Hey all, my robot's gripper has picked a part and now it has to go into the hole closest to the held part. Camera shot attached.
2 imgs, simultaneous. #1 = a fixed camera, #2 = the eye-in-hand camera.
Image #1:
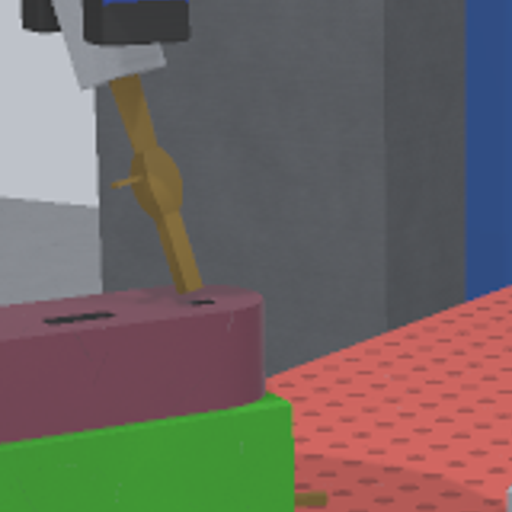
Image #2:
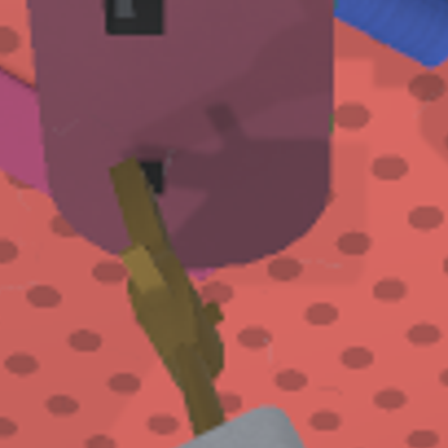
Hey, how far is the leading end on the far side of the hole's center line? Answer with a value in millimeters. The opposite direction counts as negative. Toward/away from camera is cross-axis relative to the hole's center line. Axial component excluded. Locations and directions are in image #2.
-2.5

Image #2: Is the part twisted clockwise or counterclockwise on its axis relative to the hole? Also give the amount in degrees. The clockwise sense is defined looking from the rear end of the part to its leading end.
Unclear from this view: somewhere between 10° counterclockwise and 43° counterclockwise. A closer look or another angle would help.

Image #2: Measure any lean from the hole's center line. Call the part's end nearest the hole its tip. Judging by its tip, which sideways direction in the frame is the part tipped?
Left

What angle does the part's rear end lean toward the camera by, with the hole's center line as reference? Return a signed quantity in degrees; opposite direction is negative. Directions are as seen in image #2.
12

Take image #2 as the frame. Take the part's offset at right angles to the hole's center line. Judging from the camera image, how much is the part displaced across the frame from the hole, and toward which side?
1.4 mm toward the left

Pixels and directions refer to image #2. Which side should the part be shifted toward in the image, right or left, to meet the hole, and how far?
Right, 1.4 mm
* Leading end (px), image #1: (190, 291)
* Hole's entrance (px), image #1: (202, 302)
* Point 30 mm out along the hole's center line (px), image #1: (197, 135)
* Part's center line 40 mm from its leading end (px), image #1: (122, 73)
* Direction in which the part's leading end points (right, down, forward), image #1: [0.29, 0.95, 0.10]
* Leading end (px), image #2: (130, 177)
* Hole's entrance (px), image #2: (146, 177)
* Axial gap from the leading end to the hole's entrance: 2.5 mm
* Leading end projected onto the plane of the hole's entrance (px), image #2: (132, 156)
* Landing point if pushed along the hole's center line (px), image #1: (191, 305)
